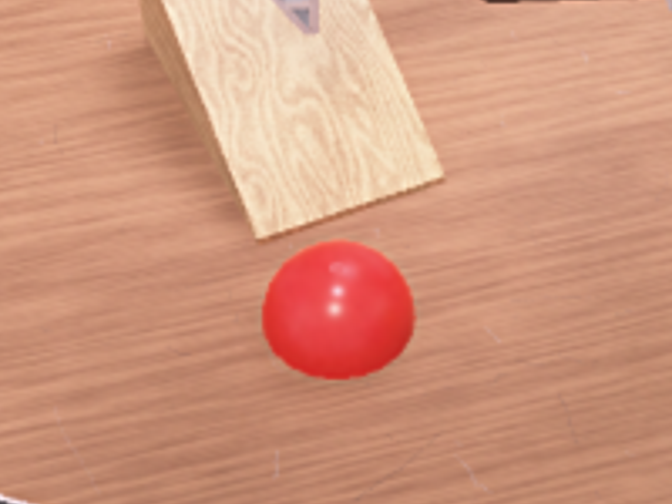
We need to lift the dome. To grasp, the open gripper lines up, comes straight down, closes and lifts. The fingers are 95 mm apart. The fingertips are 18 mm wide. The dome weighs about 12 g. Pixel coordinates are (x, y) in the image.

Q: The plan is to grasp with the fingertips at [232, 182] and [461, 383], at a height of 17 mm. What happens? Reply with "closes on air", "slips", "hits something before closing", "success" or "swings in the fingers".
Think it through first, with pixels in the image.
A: Way in: clear.
The fingers overlap it by 5 mm from their tips.
They meet a corner or a slope.
That's too steep for friction to hold.
Answer: slips
